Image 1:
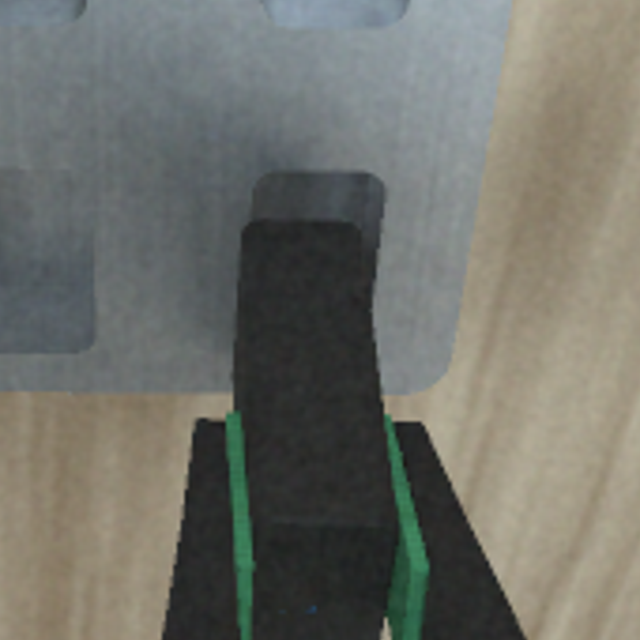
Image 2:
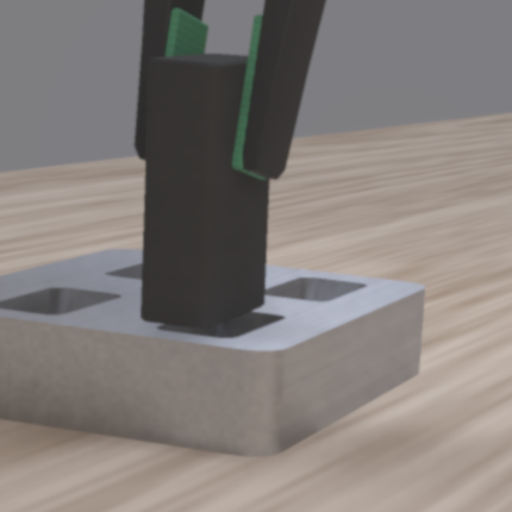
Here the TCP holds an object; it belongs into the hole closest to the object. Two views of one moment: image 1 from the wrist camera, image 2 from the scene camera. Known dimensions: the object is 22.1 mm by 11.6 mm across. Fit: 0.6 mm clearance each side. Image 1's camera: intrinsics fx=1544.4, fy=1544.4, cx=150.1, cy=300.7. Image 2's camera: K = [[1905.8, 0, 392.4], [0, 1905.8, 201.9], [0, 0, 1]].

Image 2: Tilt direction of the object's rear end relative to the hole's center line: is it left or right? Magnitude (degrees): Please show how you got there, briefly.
Tip at (204, 313)
30 mm back along its center line: (211, 112)
If it were straight, that would be at (215, 112)
The difference has a component of 4.3 px left
At about 6.83 px/mm, that's 4.3 / 6.83 = 0.6 mm
Its rear end leans asin(0.6 / 30) = 1° that way, so its tip points right
Answer: left, 1 degree
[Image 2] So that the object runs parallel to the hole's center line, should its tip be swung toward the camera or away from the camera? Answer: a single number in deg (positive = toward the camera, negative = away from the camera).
1
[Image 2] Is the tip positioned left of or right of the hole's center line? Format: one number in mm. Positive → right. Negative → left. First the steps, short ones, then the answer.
Tip at (204, 313), hole at (222, 322)
Gap along the axis ≈ 1.7 mm
Pushed straight in, it lands at (203, 324)
Its miss has a component of 19.2 px left
Scale that way ≈ 6.7 px/mm
Offset = 19.2 / 6.7 = 2.9 mm
Answer: -2.9
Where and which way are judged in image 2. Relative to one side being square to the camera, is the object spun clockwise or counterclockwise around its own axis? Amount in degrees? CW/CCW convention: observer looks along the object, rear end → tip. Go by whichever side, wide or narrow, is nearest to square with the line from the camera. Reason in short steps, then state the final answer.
Across its tip, its midline runs from (171, 309) to (237, 317)
Square to the camera, that would run from (167, 312) to (240, 314)
So it's rolled about 24° clockwise
Answer: clockwise, 24 degrees
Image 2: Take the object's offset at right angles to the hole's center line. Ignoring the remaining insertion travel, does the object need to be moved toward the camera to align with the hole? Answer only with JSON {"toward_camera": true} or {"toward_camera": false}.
{"toward_camera": false}
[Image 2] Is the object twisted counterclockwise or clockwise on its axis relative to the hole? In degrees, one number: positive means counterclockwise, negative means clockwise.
-1
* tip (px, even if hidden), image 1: (294, 305)
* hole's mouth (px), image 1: (312, 268)
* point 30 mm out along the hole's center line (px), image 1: (337, 488)
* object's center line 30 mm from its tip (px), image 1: (310, 535)
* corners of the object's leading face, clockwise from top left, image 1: (246, 219), (358, 222), (338, 383), (235, 380)
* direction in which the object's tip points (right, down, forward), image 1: [0.03, -0.65, 0.76]
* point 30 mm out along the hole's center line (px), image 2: (234, 124)
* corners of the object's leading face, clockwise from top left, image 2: (139, 321), (201, 298), (264, 305), (207, 329)
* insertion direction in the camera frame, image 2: [-0.07, 0.99, 0.11]
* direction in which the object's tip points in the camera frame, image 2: [-0.05, 0.99, 0.13]
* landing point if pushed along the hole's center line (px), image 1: (293, 294)
